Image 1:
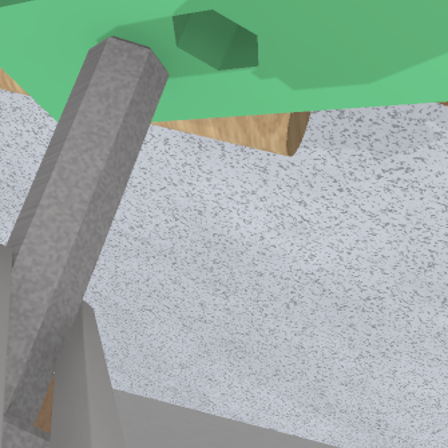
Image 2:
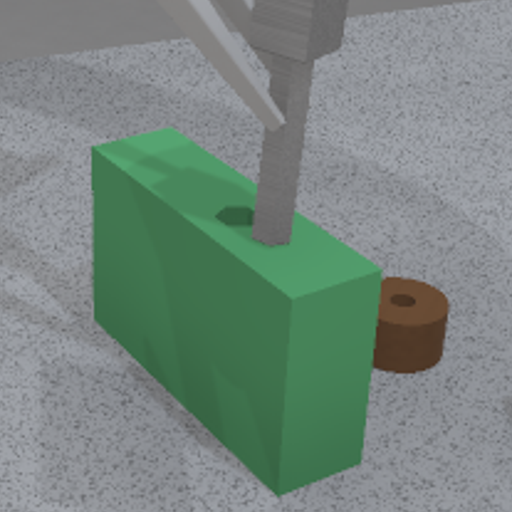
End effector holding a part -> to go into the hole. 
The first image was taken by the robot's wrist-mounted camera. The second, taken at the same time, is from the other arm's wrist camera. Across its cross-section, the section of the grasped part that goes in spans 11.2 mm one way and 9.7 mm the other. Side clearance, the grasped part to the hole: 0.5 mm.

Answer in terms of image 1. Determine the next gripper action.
Swing the part's tail end 3° to the left and 3° toward the viewer, pivoting on its tip. Turn it 20° clockwise, as seen from its tail end. Move the part 8.9 mm to the right and 11.0 mm toward the viewer. Then push it straight in.
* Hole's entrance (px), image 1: [215, 41]
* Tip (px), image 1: [130, 57]
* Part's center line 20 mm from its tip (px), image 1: [77, 188]
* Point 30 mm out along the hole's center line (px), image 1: [123, 251]
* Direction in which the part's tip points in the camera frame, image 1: [0.36, -0.87, 0.35]
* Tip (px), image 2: [271, 237]
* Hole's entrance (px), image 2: [238, 216]
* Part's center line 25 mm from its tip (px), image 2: [282, 146]
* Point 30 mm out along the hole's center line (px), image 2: [243, 111]
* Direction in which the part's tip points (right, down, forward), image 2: [-0.05, 0.89, 0.45]
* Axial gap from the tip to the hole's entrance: 0.5 mm
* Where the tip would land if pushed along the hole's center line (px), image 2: [271, 239]
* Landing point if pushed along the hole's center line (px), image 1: [132, 54]
